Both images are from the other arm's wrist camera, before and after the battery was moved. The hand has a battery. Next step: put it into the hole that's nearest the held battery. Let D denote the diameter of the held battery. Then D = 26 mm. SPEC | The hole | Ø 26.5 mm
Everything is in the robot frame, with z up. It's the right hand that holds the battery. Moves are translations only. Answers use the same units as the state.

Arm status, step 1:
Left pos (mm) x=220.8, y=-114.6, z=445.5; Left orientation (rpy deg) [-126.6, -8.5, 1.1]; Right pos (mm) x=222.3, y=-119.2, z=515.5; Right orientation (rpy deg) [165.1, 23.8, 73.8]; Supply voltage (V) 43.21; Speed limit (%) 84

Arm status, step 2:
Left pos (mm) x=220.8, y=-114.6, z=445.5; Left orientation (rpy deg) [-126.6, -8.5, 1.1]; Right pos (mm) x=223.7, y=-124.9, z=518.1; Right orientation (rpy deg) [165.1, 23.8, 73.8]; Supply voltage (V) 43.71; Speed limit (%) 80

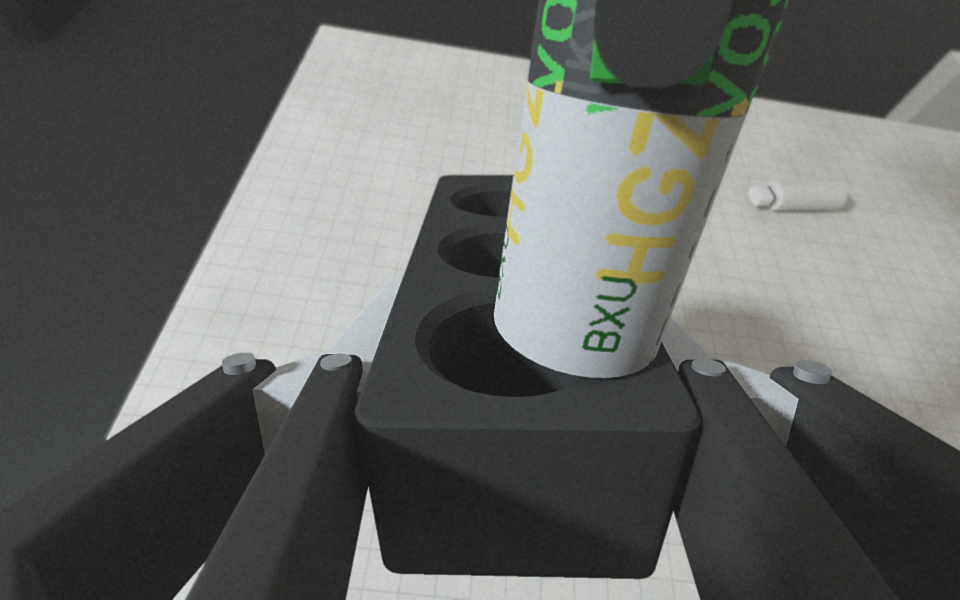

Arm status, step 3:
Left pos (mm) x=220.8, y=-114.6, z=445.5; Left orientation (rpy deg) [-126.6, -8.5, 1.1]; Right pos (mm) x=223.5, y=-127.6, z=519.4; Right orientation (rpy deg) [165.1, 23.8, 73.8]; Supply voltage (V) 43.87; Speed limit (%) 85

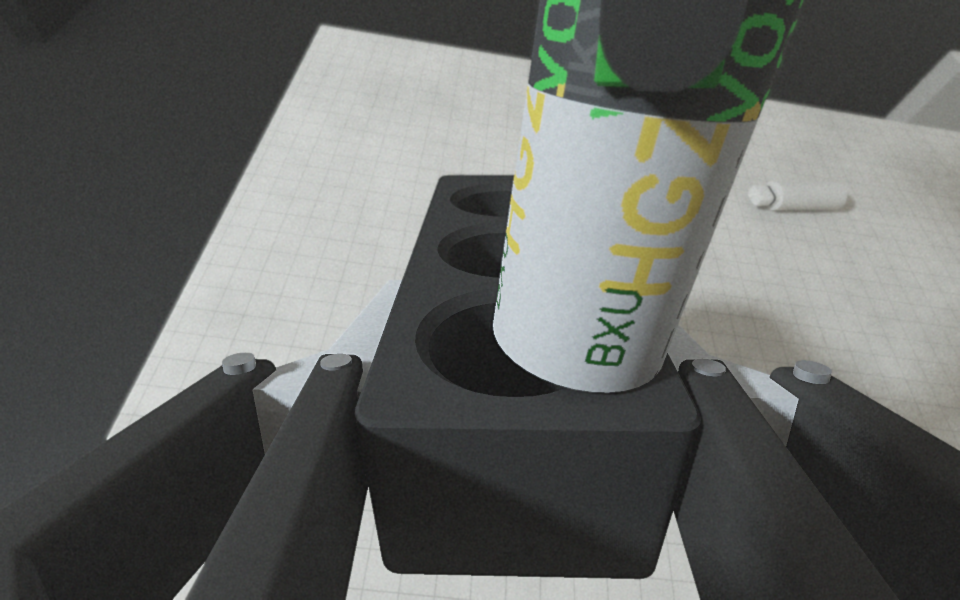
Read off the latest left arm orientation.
[-126.6, -8.5, 1.1]

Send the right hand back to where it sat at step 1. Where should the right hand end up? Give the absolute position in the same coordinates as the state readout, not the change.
x=222.3, y=-119.2, z=515.5
